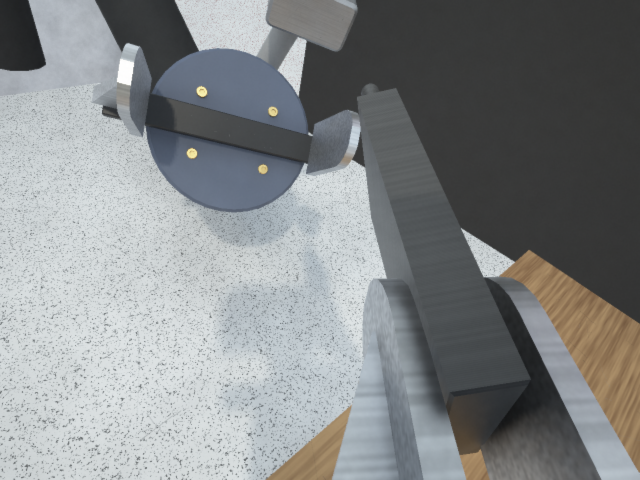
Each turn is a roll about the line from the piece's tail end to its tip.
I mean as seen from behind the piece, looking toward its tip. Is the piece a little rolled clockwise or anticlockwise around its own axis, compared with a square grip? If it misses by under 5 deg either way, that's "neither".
anticlockwise

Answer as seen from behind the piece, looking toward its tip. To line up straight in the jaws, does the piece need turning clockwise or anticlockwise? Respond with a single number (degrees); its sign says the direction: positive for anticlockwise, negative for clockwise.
-13.8

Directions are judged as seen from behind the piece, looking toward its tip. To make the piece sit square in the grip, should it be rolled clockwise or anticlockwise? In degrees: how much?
clockwise, 13.8 deg

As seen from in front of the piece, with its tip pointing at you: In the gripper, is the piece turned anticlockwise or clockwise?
clockwise
